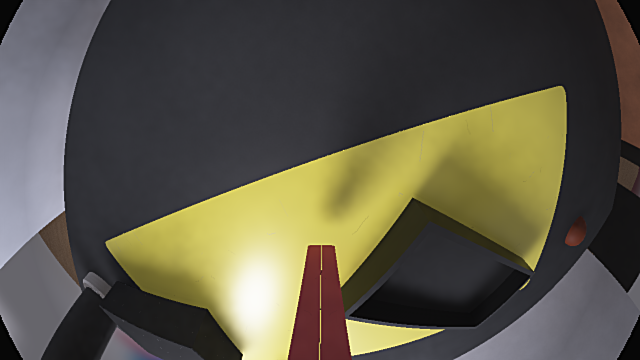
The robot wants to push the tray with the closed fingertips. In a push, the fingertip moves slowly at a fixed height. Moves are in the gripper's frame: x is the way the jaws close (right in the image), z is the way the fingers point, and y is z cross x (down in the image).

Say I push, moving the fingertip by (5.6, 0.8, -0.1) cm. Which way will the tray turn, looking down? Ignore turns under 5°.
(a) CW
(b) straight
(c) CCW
a
